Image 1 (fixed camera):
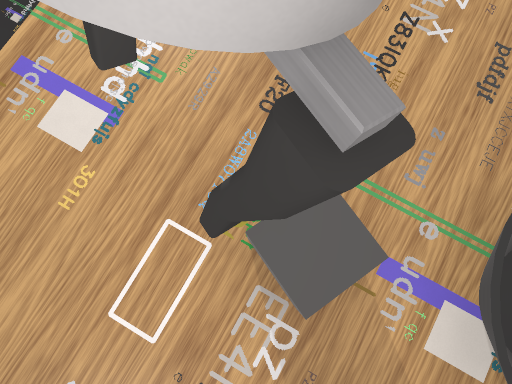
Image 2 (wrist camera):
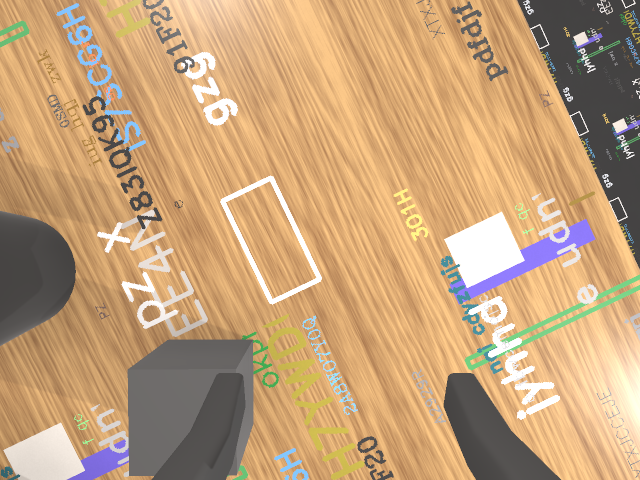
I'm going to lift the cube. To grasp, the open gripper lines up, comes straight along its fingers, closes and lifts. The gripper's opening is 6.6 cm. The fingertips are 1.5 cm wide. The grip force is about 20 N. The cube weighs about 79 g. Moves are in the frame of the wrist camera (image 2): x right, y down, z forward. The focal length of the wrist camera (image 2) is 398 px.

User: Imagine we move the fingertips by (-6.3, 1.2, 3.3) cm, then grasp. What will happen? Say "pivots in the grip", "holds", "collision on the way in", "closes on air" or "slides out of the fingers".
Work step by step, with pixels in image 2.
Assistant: Open fingertips: (106, 390) and (267, 390)
Their height above the table: 4.4 cm
Way in: clear.
The fingers overlap it by 0.3 cm from their tips.
Width at the pads: 4.4 cm
Once gripped, the pads press on it head-on.
Weight: about 79 g
Center of mass: (198, 399)
The pads can hold that.
Answer: holds
